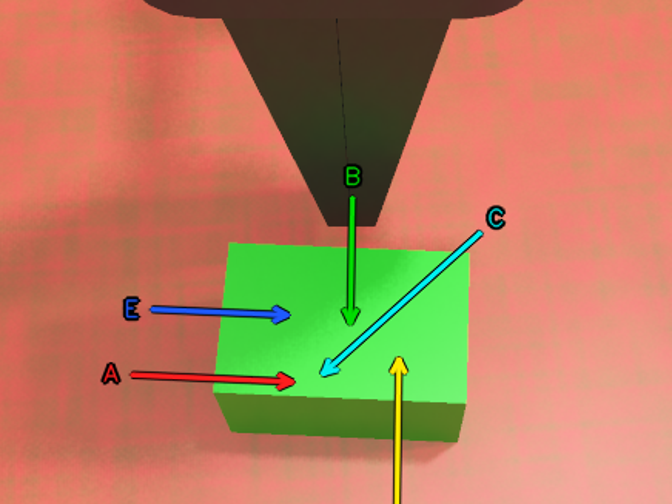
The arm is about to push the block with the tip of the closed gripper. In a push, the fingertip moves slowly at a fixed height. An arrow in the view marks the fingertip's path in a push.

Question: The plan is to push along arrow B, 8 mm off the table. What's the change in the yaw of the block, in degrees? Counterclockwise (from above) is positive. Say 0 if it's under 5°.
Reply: 0
